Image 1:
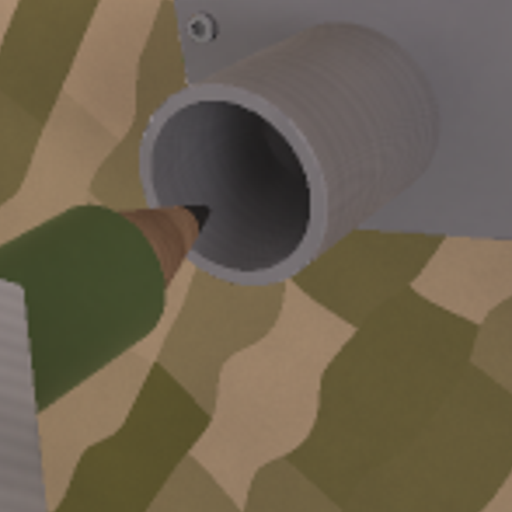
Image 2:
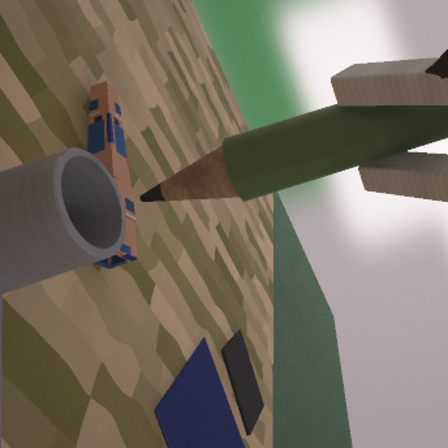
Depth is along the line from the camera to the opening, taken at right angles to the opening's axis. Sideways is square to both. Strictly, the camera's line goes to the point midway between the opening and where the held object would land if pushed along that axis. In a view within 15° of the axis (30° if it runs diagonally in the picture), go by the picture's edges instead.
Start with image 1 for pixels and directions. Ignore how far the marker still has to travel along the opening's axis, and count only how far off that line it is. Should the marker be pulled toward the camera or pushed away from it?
pushed

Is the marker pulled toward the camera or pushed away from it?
pulled

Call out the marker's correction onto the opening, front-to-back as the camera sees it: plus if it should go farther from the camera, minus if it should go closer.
+3 mm

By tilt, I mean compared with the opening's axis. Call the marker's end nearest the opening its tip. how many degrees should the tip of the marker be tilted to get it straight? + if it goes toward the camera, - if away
+2°
